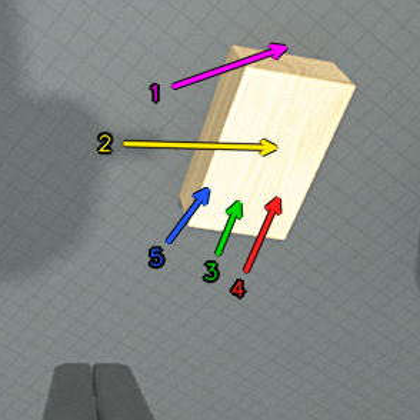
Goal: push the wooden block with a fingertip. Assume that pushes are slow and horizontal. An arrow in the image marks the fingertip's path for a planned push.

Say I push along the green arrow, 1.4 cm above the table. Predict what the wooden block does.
It slides along with almost no turn.
